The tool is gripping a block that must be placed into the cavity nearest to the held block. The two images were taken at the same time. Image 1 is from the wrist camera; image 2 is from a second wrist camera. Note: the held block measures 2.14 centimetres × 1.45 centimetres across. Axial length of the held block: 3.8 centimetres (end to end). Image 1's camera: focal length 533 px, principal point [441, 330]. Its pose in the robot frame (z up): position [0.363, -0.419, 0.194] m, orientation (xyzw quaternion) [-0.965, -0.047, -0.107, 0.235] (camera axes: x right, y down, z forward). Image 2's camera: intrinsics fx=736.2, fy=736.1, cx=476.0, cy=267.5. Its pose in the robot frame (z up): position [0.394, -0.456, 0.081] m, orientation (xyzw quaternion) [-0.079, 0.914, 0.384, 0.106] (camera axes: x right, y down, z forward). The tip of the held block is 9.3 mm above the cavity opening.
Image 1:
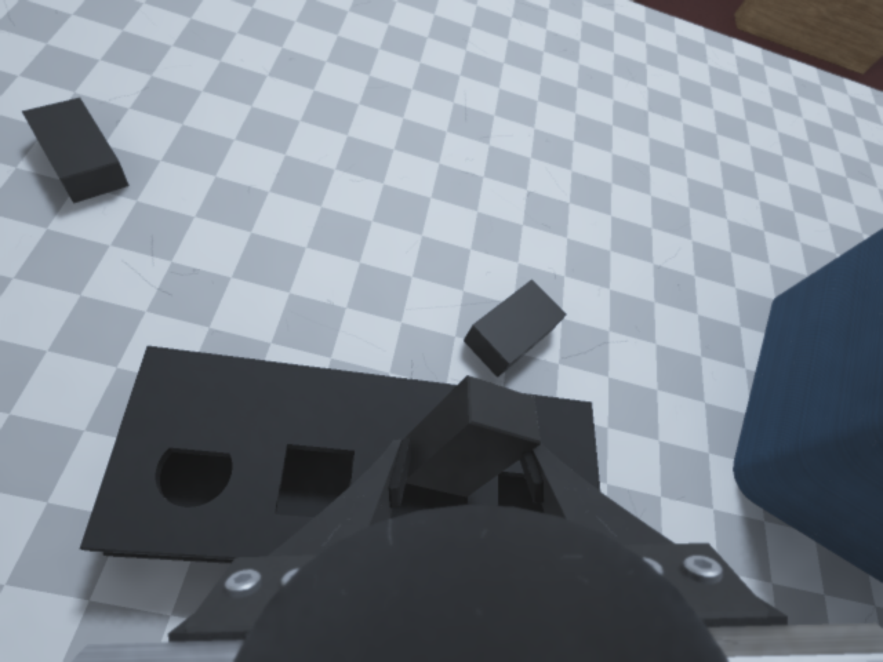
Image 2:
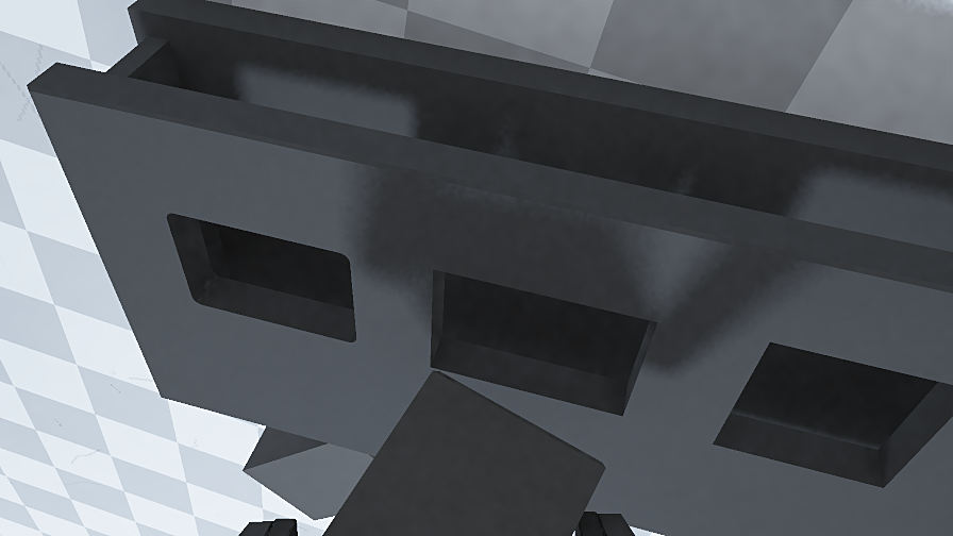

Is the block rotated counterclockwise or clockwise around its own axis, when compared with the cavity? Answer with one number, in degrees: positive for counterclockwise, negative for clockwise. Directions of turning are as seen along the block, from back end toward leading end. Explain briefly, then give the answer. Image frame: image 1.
Across its leading end, its midline runs from [404, 460] to [463, 475]
Matched to the cavity, that would run from [404, 462] to [463, 473]
So it's rolled about 2° clockwise
Answer: -2

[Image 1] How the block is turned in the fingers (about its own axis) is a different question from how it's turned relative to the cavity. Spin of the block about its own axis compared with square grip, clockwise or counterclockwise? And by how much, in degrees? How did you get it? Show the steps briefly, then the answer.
Across its leading end, its midline runs from [404, 460] to [463, 475]
Square in the fingers, that would run from [404, 461] to [463, 474]
So it's rolled about 1° clockwise
Answer: 1 deg clockwise

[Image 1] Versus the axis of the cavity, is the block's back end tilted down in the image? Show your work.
Leading end at [434, 468]
30 mm back along its center line: [487, 423]
If it were straight, that would be at [460, 442]
The difference has a component of 23.2 px up in the image
At about 3.73 px/mm, that's 23.2 / 3.73 = 6.2 mm
Its back end leans asin(6.2 / 30) = 12° that way, so its leading end points down in the image
Answer: no

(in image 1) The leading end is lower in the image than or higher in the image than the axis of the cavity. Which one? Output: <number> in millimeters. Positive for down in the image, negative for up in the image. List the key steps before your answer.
Leading end at [434, 468], cavity at [428, 491]
Gap along the axis ≈ 9.3 mm
Pushed straight in, it lands at [428, 474]
Its miss has a component of 16.5 px up in the image
Scale that way ≈ 3.21 px/mm
Offset = 16.5 / 3.21 = 5.1 mm
Answer: -5.1
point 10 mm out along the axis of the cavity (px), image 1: [435, 484]
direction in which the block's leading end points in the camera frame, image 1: [-0.48, 0.57, 0.66]
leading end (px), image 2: [514, 434]
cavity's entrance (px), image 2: [533, 347]
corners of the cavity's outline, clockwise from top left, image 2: [433, 269], [657, 322], [622, 416], [430, 367]
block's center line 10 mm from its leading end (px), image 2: [471, 510]
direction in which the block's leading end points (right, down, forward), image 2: [0.51, -0.74, 0.45]
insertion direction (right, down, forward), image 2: [0.25, -0.68, 0.68]
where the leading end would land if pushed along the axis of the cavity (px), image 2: [531, 372]
